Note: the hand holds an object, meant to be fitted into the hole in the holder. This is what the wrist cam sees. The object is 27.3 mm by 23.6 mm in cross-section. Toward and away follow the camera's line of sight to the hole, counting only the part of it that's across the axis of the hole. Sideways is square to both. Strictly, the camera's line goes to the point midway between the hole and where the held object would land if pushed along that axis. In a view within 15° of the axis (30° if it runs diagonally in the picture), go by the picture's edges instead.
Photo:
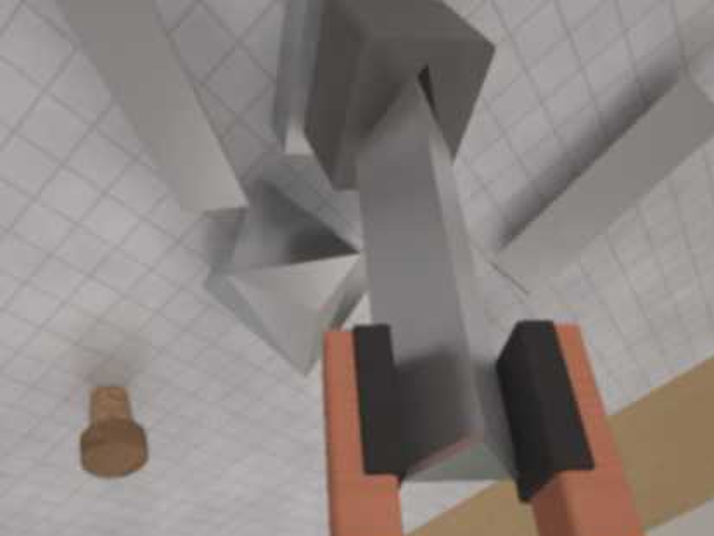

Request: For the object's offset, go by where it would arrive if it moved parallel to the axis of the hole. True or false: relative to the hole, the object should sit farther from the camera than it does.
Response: True
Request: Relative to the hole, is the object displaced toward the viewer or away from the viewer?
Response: Toward the viewer
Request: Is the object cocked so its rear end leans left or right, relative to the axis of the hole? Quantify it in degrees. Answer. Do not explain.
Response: left, 17°
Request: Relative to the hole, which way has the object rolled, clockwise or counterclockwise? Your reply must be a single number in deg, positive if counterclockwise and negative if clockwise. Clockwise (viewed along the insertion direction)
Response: +11
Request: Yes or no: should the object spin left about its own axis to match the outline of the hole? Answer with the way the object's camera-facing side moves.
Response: no
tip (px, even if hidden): (405,126)
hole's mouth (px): (409,122)
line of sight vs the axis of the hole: 37°
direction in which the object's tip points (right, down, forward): [-0.01, -0.87, 0.49]
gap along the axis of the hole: 6.8 mm
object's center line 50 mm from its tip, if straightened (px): (490,233)
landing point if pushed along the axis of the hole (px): (396,114)
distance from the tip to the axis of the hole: 5.3 mm
